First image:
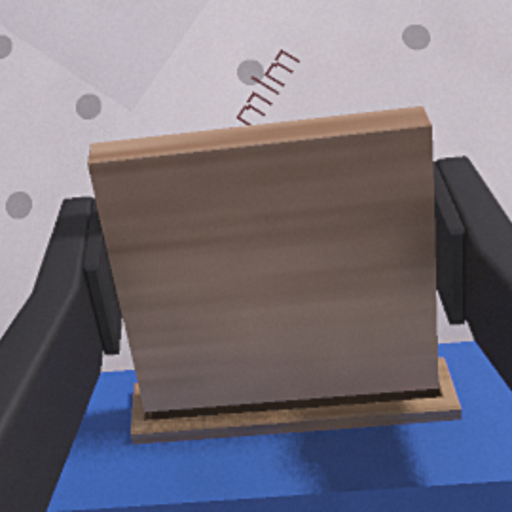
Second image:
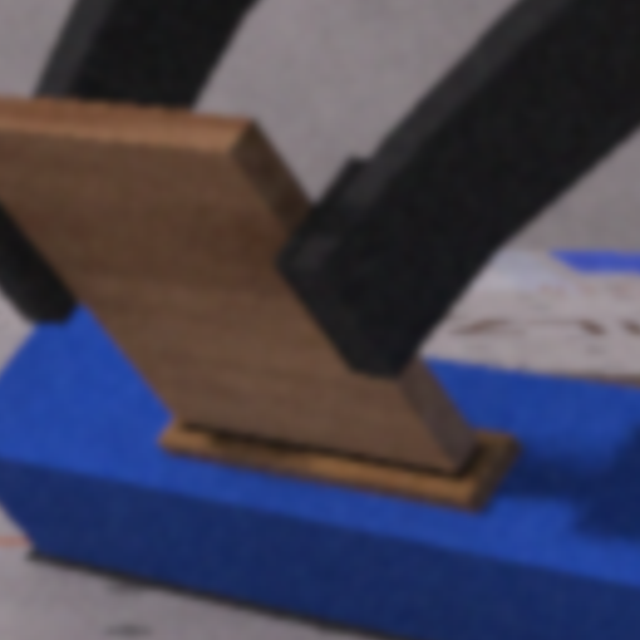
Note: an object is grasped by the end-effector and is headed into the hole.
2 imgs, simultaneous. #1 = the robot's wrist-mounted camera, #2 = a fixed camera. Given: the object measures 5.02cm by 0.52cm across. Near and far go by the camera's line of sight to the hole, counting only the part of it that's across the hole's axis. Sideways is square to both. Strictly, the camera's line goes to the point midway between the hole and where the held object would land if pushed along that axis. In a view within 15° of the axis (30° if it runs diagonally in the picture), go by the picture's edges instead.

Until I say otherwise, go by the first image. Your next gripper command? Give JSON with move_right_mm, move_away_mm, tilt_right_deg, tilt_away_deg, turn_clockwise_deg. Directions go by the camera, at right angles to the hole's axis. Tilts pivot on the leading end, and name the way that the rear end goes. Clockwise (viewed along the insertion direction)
{"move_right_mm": 0.2, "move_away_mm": 0.0, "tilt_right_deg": 0, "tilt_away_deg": 0, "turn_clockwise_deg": 0}
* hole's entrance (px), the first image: (289, 393)
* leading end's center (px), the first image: (287, 388)
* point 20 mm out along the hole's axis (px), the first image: (278, 308)
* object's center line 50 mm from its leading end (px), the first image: (257, 152)
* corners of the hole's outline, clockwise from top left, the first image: (146, 391), (433, 367), (442, 396), (144, 419)
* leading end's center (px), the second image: (322, 429)
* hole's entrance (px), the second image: (326, 436)
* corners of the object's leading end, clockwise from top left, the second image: (198, 390), (480, 439), (457, 472), (176, 420)
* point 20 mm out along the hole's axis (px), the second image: (244, 327)
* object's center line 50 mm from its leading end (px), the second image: (104, 140)
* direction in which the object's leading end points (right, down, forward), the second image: [0.41, 0.60, 0.68]
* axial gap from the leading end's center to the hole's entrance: 1.3 mm
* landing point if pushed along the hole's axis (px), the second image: (327, 436)
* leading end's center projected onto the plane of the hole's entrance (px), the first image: (288, 393)
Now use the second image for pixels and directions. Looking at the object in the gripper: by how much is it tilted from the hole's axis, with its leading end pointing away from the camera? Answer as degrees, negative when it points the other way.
0
